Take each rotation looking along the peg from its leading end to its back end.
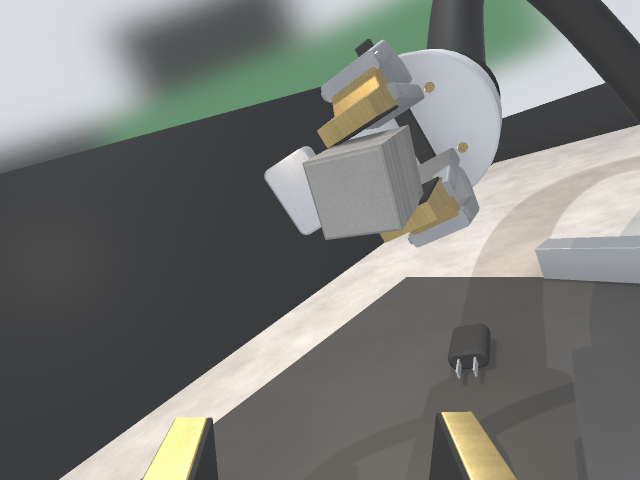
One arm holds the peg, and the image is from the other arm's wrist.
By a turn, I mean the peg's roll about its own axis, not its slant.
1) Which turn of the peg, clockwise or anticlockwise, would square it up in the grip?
anticlockwise
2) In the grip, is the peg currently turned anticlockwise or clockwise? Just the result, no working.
clockwise
